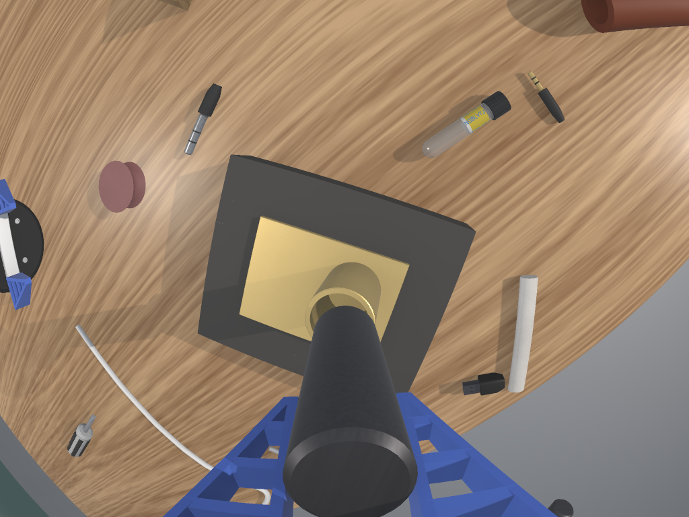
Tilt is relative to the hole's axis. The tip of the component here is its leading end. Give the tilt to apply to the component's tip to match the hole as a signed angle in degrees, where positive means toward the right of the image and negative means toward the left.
+7°
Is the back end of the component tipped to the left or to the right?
right
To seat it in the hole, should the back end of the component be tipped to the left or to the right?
left
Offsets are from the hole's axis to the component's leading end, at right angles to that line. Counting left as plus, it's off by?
-4 mm
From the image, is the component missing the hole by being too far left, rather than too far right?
No
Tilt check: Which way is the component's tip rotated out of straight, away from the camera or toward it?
The tip is rotated 10° away from the camera.
